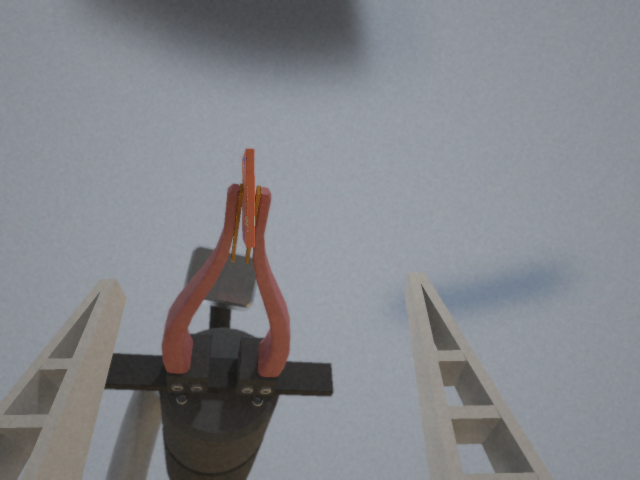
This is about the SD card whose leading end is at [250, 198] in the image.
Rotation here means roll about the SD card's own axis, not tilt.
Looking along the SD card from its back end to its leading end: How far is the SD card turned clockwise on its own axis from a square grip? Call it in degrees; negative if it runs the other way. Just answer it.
6
